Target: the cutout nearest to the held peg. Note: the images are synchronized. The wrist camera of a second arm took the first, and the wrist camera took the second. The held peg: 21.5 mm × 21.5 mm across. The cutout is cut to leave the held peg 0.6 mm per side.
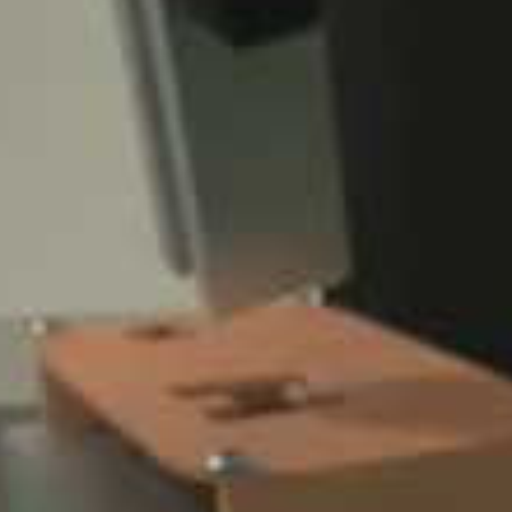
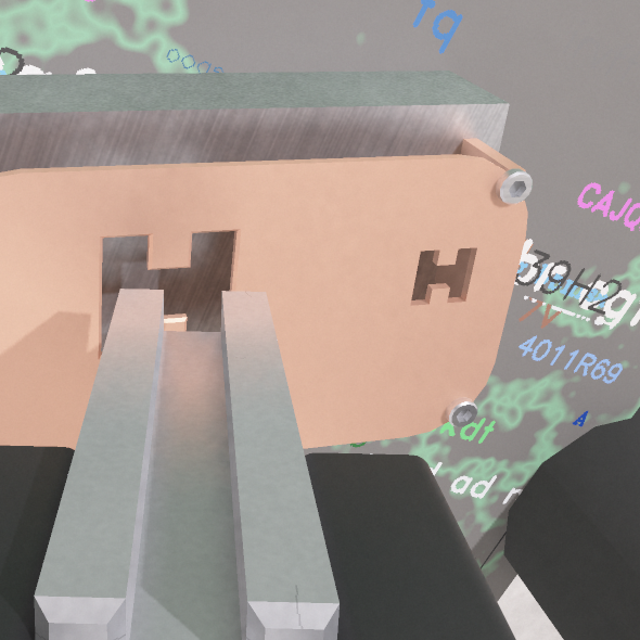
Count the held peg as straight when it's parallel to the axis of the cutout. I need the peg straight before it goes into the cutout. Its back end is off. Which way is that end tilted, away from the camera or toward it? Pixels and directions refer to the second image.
Toward the camera.
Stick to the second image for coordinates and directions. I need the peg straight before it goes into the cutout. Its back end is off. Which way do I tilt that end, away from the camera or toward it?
Away from the camera.
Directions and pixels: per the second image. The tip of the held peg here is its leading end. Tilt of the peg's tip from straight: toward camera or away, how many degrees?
Away, 16°
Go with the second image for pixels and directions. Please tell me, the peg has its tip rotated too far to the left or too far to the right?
Too far to the right.
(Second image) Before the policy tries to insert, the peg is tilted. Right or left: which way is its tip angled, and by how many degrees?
Right, 9 degrees
